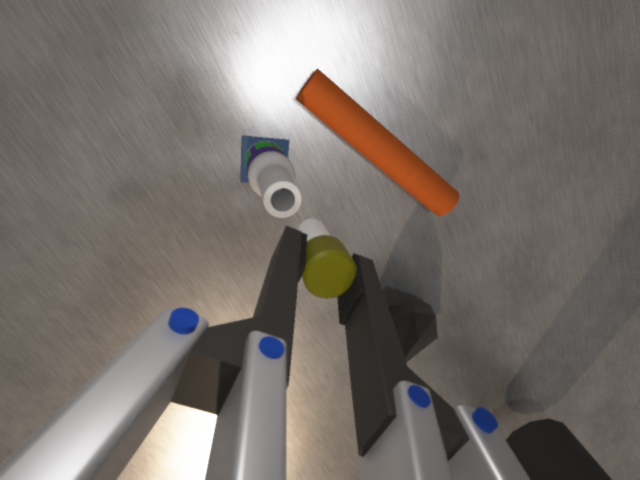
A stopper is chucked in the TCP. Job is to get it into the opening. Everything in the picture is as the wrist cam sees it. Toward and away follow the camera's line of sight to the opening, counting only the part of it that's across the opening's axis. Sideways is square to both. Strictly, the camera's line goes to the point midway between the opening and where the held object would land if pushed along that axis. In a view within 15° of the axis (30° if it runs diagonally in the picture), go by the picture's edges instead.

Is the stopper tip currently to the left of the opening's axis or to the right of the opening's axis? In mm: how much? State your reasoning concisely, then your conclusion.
Leading end at [311, 231], opening at [282, 200]
Gap along the axis ≈ 44.8 mm
Pushed straight in, it lands at [292, 196]
Its miss has a component of 10.0 px to the right
Scale that way ≈ 2.11 px/mm
Offset = 10.0 / 2.11 = 4.7 mm
=> 4.7 mm right
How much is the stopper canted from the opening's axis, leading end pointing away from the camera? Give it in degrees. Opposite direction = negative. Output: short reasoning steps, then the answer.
Leading end at [311, 231]
30 mm back along its center line: [327, 267]
If it were straight, that would be at [332, 269]
The difference has a component of 3.7 px nearer to the camera
At about 2.91 px/mm, that's 3.7 / 2.91 = 1.3 mm
Its back end leans asin(1.3 / 30) = 2° that way, so its leading end points further from the camera
=> +2
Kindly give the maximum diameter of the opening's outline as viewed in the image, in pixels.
25
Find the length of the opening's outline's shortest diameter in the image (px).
23
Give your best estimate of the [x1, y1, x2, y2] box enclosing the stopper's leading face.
[297, 218, 324, 243]
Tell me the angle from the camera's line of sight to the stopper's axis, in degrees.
23
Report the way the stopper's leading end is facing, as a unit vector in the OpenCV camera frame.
[-0.17, -0.37, 0.91]
